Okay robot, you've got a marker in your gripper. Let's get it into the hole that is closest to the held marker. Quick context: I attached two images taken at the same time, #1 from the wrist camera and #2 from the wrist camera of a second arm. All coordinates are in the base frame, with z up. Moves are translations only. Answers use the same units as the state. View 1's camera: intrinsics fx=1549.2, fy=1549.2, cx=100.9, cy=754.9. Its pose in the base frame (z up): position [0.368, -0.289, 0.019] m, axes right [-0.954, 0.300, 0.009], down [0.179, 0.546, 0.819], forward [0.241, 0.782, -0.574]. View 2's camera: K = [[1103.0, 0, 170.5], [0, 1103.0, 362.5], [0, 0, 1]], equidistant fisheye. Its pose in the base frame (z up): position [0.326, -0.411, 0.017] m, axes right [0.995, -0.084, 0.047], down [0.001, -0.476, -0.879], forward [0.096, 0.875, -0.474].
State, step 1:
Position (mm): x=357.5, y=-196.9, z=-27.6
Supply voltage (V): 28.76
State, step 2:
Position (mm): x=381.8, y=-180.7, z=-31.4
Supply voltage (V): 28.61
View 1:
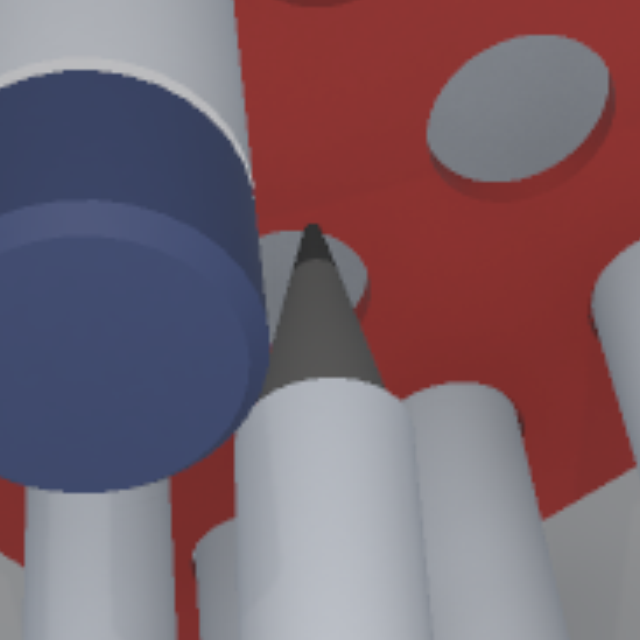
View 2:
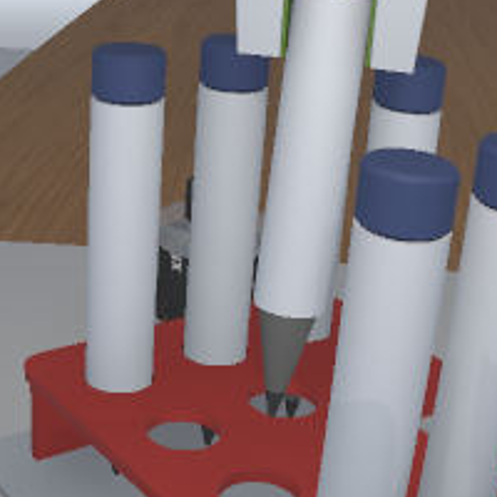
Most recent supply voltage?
28.61 V
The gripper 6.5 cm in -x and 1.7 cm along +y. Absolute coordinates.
x=316.8, y=-163.7, z=-31.4
